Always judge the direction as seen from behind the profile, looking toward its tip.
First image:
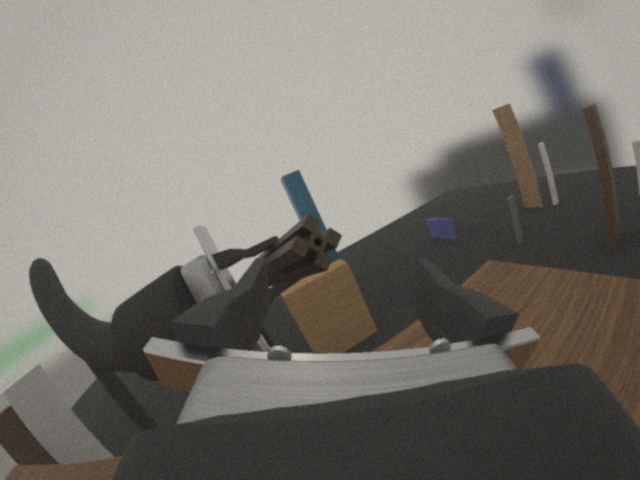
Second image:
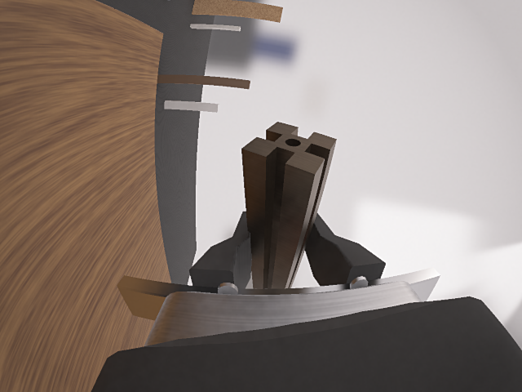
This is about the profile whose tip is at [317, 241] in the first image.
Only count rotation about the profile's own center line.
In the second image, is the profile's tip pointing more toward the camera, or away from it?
away
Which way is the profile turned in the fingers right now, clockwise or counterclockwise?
clockwise
